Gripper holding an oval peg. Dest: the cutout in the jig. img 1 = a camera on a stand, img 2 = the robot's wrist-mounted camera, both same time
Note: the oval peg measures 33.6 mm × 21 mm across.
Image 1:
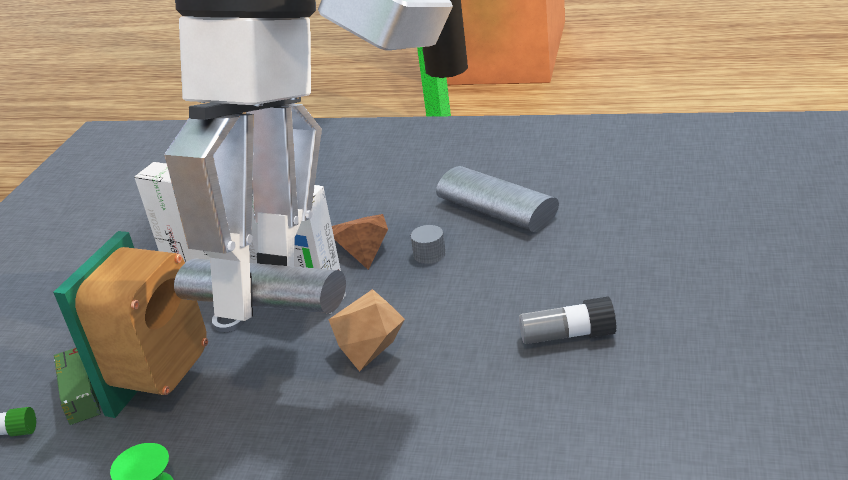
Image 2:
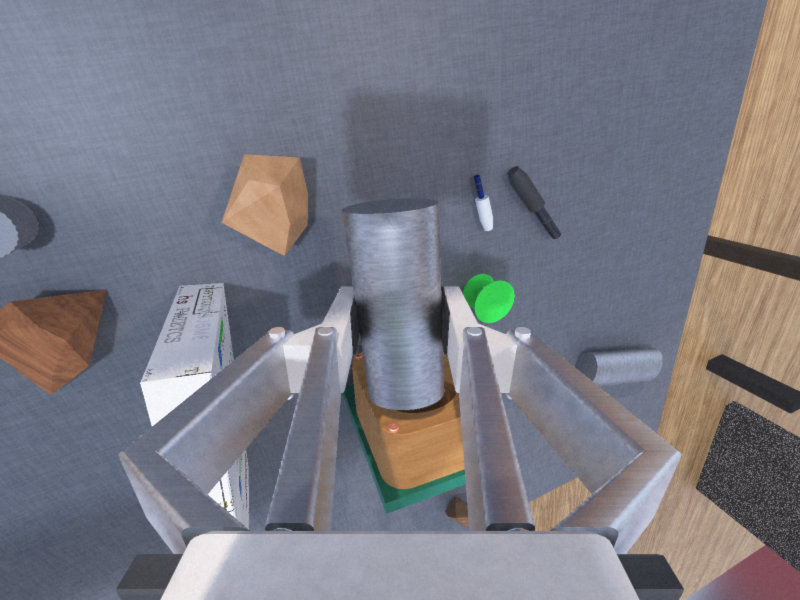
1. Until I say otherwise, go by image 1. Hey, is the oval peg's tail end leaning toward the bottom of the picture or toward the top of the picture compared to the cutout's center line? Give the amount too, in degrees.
2 degrees up

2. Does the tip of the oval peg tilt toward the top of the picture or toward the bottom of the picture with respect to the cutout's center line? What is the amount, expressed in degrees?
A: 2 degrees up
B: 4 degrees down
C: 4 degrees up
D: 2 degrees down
D

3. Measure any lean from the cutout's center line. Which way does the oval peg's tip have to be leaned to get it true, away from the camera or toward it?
Away

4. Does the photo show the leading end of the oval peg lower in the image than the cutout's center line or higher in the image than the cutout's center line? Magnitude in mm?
15.1 mm higher

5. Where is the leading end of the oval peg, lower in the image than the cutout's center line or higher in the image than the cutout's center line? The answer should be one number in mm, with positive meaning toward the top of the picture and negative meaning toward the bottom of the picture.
15.1

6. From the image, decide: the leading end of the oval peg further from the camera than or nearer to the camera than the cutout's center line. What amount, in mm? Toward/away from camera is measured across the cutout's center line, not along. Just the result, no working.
3.0 mm further

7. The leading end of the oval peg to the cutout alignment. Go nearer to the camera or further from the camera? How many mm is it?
3.0 mm nearer

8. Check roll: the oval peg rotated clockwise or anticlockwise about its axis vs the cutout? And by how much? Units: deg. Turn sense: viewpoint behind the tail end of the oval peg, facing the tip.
21 degrees clockwise

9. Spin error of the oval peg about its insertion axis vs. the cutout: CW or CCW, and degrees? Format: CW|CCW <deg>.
CW 21
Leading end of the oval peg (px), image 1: (191, 278)
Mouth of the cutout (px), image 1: (164, 303)
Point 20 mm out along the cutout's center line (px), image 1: (195, 308)
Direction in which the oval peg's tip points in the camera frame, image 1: [-0.95, -0.07, 0.30]
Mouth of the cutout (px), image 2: (422, 395)
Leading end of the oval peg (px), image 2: (406, 393)
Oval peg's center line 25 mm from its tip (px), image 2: (402, 346)
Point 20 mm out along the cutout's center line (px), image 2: (423, 361)
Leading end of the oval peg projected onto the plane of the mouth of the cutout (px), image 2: (407, 414)
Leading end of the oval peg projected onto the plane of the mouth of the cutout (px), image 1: (171, 276)
